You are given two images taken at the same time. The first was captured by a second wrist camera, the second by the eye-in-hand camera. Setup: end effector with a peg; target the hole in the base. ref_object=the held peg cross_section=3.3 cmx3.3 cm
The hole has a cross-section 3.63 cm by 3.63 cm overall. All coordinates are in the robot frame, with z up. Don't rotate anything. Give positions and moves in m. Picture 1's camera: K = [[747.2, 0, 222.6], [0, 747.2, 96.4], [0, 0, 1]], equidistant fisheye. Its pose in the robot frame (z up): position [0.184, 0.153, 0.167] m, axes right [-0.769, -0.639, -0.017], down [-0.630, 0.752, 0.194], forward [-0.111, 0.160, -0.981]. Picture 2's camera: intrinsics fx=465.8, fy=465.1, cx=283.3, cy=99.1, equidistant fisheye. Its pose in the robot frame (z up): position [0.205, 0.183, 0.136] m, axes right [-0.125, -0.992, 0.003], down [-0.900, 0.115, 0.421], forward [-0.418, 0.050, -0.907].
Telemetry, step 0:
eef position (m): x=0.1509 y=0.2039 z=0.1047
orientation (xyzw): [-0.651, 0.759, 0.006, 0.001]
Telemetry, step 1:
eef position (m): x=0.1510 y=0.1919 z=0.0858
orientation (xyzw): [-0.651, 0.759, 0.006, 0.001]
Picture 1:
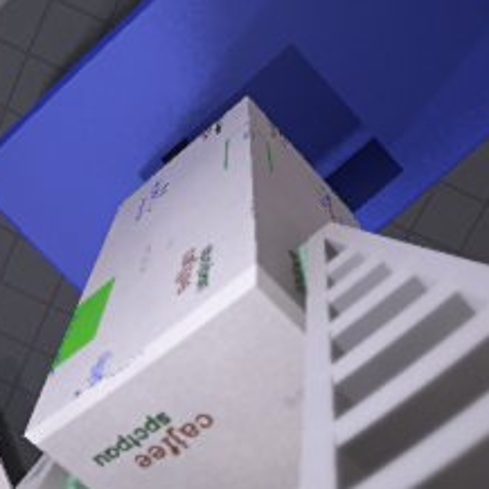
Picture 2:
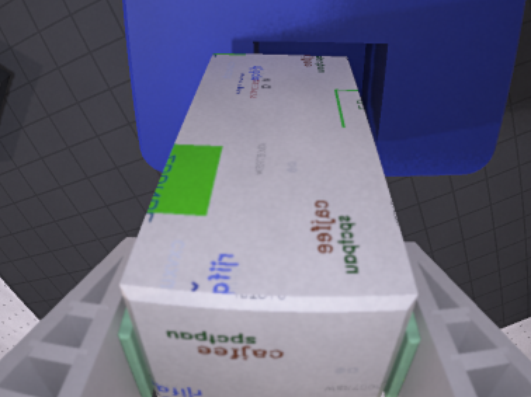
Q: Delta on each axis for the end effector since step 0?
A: x=0.0001 y=-0.0120 z=-0.0189
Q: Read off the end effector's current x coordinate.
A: 0.1510
